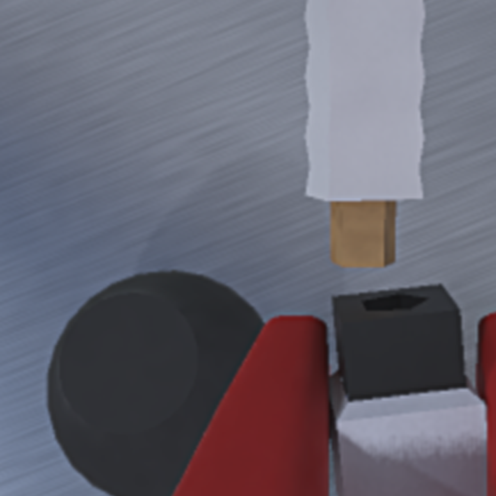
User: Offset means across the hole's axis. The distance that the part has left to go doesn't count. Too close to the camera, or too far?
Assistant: Too far.
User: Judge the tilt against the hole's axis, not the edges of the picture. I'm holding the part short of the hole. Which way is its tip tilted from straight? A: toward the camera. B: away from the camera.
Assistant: A
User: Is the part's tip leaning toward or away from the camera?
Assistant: It's leaning toward the camera.
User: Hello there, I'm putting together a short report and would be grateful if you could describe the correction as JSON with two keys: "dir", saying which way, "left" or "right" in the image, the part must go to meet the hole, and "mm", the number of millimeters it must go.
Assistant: {"dir": "right", "mm": 2.8}
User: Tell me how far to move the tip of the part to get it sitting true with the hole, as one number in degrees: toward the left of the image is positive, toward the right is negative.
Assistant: -5°
